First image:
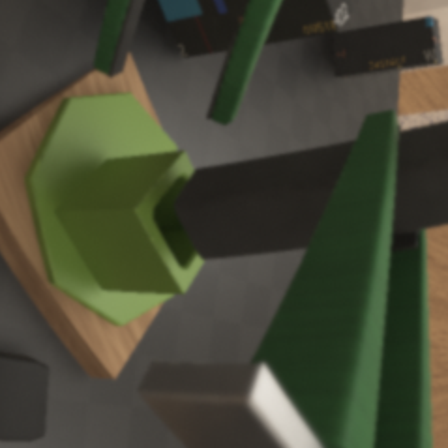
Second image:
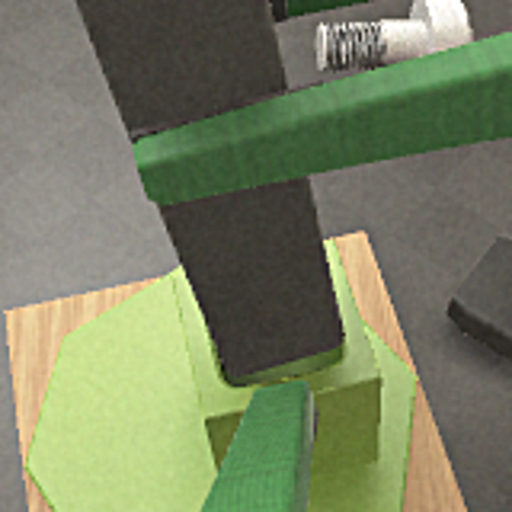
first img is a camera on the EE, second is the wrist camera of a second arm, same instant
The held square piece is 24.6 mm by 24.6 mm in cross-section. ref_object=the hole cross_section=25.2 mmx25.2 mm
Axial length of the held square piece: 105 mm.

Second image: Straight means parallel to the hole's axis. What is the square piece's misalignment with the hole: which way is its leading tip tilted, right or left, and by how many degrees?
Right, 6.4 degrees
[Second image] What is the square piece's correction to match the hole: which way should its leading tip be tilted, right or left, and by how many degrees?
Left, 6.4 degrees
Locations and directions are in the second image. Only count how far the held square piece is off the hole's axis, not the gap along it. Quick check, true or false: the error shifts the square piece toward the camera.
True
